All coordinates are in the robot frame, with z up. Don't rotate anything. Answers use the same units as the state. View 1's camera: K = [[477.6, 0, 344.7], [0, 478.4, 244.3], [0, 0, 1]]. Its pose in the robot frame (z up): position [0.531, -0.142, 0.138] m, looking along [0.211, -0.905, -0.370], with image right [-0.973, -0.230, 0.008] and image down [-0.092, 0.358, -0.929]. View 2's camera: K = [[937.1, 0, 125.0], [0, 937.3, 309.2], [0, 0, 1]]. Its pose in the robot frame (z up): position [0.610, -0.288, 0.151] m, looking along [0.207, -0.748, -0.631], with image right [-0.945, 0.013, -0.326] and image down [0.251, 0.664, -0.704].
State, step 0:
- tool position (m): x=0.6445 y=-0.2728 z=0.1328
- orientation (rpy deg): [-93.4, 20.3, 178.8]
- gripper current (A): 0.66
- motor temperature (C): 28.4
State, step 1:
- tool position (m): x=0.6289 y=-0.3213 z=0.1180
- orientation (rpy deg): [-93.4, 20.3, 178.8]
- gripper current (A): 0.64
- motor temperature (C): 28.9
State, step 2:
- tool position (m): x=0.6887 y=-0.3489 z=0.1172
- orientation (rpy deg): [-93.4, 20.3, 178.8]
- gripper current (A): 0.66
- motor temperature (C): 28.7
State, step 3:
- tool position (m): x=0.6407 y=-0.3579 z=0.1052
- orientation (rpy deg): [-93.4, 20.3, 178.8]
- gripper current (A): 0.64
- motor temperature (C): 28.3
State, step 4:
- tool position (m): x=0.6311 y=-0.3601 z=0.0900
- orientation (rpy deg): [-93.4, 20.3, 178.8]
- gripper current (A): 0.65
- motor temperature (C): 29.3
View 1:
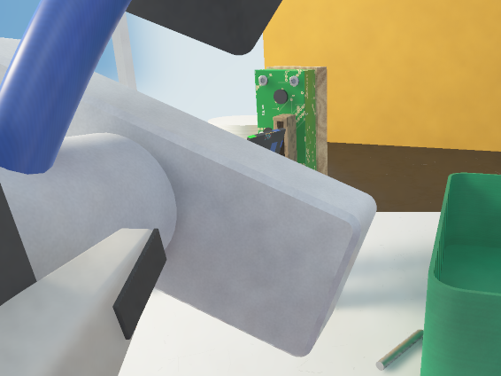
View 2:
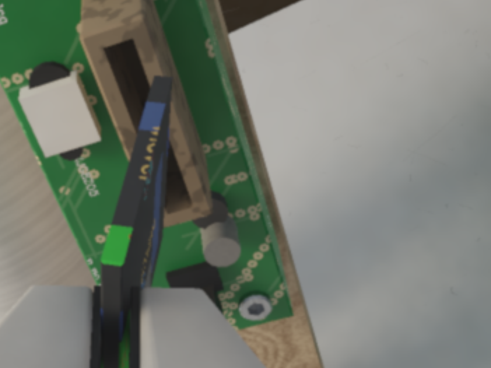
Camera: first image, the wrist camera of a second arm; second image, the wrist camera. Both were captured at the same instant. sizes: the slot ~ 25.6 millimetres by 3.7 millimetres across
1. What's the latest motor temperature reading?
29.3 C
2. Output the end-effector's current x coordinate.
0.6311 m
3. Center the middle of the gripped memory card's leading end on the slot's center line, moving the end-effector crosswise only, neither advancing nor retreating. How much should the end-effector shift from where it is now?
x=0.0004 y=0.0000 z=0.0012
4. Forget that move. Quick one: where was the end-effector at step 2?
x=0.6887 y=-0.3489 z=0.1172
